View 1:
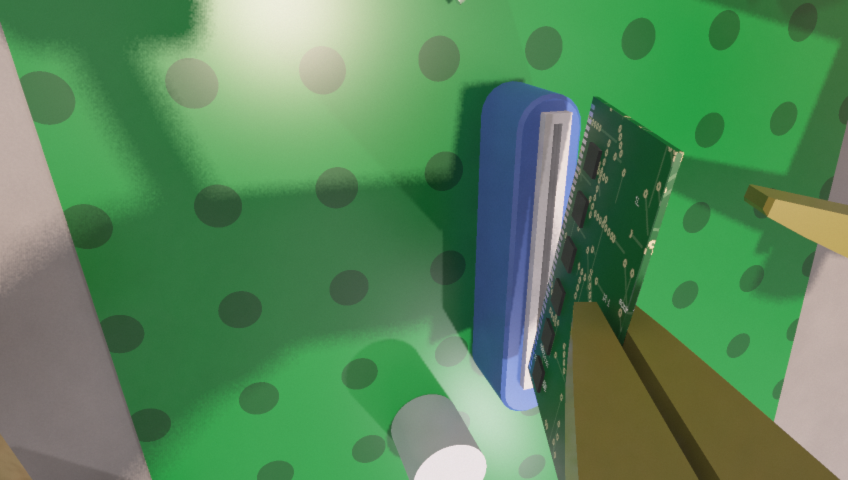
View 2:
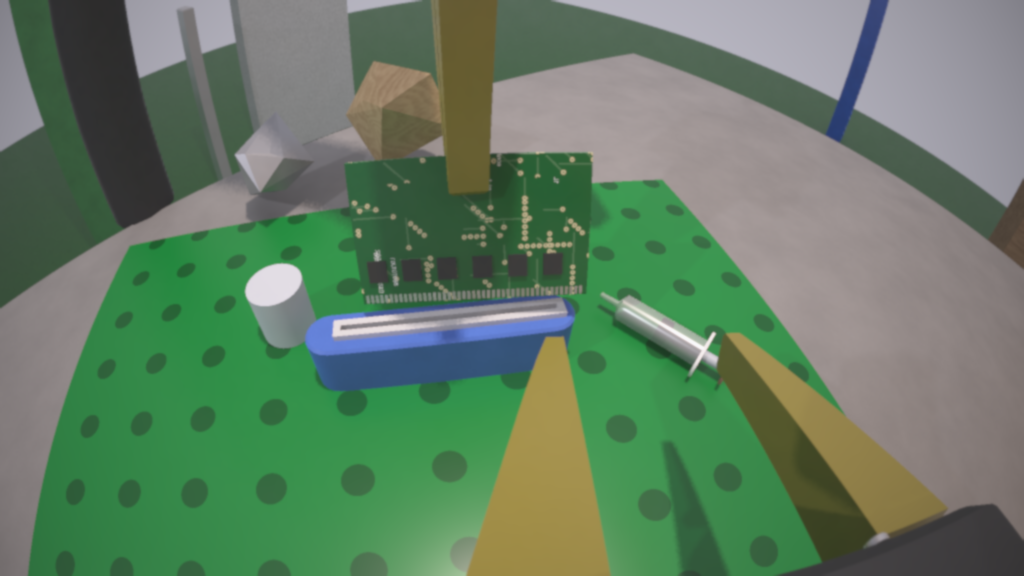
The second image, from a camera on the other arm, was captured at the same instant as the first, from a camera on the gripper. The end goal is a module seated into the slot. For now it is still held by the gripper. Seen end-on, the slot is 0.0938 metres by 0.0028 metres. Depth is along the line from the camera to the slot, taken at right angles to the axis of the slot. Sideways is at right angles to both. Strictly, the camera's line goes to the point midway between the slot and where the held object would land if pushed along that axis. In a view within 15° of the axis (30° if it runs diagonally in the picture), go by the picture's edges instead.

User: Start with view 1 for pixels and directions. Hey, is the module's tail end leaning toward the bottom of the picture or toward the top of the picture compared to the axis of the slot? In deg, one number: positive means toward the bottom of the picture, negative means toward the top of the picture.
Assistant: 12
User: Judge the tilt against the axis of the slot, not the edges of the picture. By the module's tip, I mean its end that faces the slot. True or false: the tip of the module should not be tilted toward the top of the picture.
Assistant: True
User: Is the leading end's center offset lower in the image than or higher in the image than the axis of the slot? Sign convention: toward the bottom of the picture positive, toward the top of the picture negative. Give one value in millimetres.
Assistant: -7.5
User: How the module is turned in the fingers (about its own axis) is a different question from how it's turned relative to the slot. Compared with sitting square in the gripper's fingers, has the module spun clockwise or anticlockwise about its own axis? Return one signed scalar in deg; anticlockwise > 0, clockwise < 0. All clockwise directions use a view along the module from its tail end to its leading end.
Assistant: -7
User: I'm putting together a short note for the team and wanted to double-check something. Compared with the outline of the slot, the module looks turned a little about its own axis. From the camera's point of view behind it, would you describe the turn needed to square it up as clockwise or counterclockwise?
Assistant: Counterclockwise
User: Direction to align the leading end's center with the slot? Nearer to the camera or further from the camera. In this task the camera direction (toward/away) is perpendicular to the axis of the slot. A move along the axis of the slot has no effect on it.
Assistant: Further
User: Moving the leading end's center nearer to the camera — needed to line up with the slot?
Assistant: No
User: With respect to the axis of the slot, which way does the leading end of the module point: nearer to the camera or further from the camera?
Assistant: Further
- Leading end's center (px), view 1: [559, 245]
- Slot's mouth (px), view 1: [545, 264]
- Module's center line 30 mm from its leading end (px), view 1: [583, 292]
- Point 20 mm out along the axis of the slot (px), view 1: [578, 291]
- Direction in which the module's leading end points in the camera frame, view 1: [0.00, -0.40, 0.92]
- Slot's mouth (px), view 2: [450, 317]
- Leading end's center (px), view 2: [474, 298]
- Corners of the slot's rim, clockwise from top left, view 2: [343, 325], [554, 303], [556, 308], [342, 330]
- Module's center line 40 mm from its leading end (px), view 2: [469, 203]
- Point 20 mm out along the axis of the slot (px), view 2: [448, 282]
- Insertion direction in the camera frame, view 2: [-0.06, 0.72, 0.69]
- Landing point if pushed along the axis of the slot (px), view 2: [474, 312]
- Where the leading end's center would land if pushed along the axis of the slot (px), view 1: [545, 235]
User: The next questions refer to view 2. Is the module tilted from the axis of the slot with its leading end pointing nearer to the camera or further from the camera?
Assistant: Nearer
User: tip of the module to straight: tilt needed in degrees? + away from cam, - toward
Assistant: +18°
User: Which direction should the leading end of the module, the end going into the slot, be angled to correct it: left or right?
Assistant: left
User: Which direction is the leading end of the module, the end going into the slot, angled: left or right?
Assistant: right
